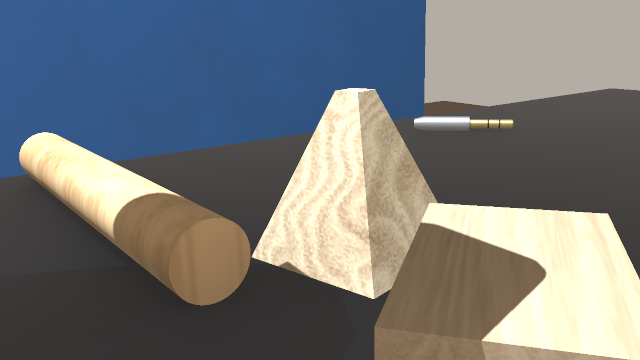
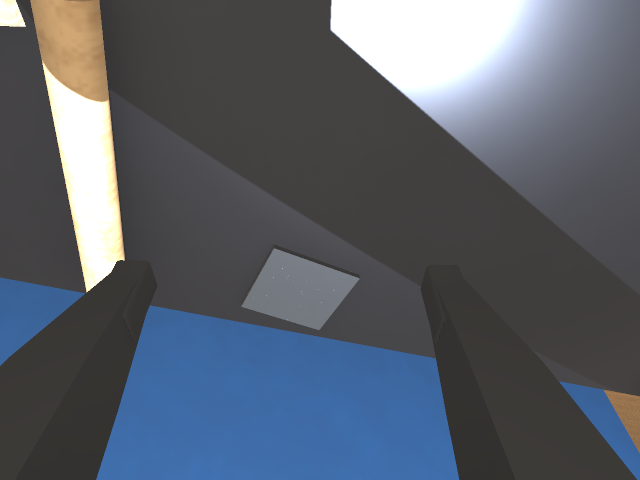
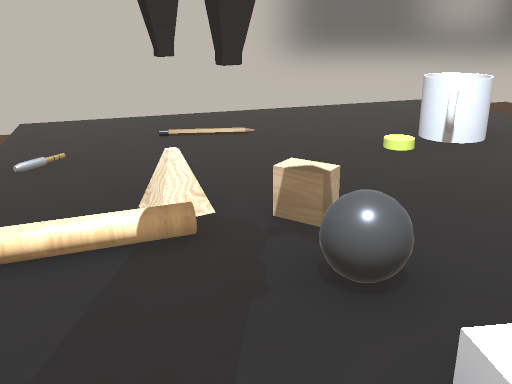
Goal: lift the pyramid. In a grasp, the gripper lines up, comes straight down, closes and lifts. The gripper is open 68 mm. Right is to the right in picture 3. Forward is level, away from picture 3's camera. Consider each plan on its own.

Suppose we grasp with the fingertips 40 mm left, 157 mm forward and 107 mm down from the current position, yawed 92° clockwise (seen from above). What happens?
It's held firmly, and lifts cleanly.

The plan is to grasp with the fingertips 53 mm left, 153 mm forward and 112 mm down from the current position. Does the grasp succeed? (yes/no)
yes

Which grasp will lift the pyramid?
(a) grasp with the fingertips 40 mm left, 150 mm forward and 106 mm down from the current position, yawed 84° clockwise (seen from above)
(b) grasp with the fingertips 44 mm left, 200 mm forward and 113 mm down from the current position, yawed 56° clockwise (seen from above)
(a)

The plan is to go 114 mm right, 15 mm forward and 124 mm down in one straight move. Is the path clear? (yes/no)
no

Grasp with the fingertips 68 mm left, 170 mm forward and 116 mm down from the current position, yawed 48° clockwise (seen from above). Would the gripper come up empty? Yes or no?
Yes

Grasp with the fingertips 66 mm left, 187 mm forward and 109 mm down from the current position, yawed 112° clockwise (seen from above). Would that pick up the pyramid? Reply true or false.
false

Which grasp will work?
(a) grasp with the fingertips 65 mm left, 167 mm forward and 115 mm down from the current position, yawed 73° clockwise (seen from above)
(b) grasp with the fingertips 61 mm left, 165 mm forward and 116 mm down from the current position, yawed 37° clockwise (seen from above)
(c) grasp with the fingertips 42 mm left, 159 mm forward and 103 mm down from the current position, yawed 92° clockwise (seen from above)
(c)

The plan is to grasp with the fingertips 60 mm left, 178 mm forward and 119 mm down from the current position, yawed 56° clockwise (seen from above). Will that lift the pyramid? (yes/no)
no

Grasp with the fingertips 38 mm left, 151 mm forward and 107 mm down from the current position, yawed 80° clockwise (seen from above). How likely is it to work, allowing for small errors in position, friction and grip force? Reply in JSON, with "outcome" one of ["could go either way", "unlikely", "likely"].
{"outcome": "likely"}
